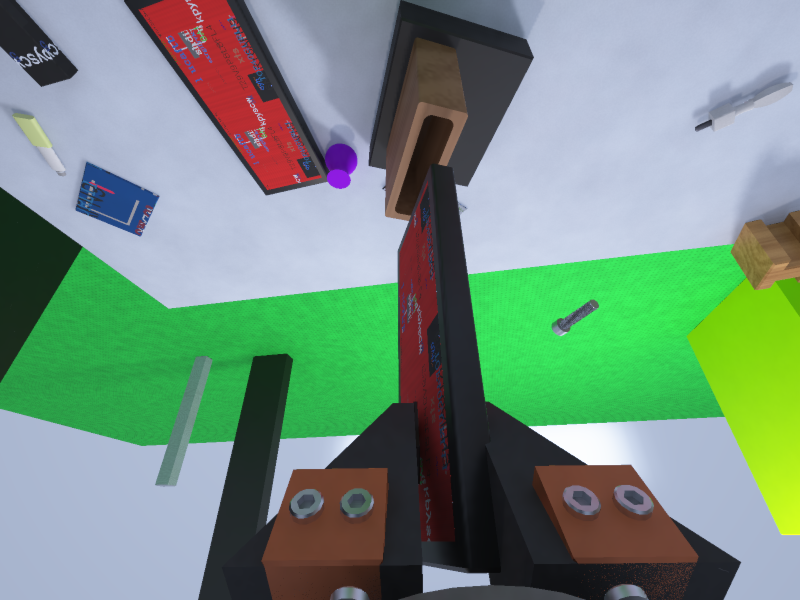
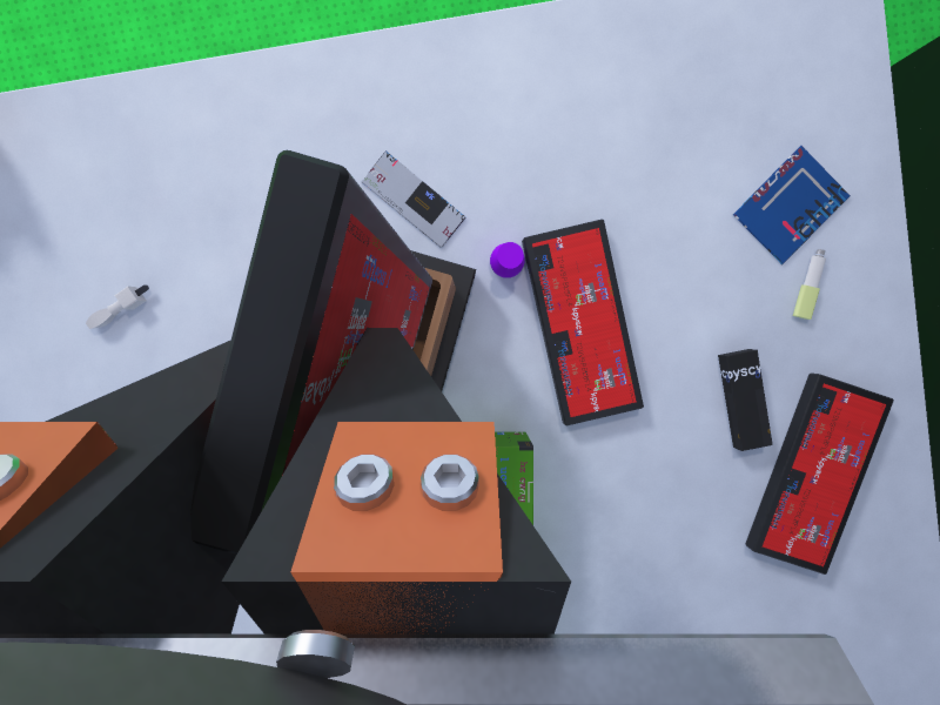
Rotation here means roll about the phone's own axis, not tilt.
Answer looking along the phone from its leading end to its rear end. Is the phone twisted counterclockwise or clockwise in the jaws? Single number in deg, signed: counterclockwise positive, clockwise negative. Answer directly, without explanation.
16

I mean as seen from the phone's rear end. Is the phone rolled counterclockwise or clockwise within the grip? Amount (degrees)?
clockwise, 16°
